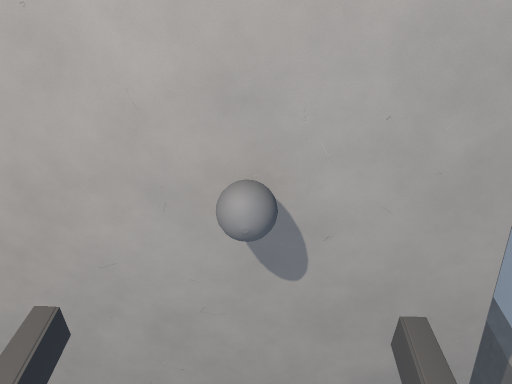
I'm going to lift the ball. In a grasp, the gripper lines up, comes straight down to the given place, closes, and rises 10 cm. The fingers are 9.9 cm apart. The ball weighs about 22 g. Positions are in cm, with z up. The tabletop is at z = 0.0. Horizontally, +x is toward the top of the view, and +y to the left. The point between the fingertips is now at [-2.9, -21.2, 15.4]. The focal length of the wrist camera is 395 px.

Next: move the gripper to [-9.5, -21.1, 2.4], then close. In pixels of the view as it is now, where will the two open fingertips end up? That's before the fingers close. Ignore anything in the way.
[173, 221] and [322, 225]

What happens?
It's held firmly, and lifts cleanly.
